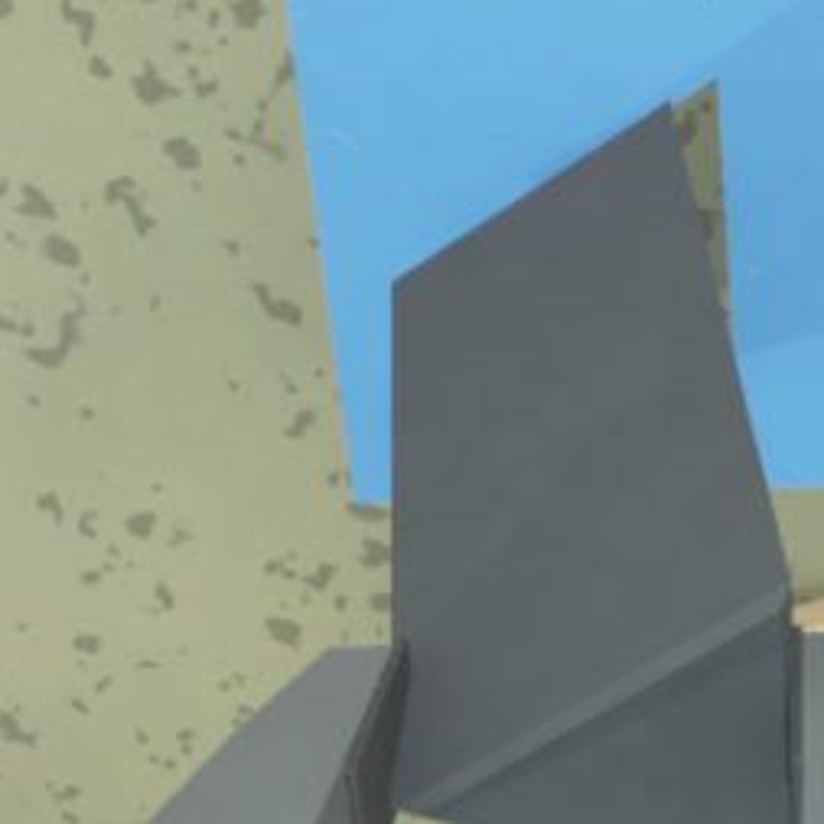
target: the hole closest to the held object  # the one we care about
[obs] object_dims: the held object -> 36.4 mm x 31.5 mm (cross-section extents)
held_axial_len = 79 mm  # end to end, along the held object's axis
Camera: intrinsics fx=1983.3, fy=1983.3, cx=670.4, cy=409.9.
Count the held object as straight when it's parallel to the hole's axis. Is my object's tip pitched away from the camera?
No.
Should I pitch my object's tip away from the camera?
Yes.
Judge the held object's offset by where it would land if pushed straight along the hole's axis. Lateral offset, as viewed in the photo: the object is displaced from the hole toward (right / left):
Left
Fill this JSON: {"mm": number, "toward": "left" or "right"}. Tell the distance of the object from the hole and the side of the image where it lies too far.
{"mm": 4.8, "toward": "left"}
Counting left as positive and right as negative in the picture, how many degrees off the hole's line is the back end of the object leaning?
-14°
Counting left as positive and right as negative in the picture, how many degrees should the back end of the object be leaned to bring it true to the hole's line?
14°
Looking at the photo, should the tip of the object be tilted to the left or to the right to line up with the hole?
To the right.
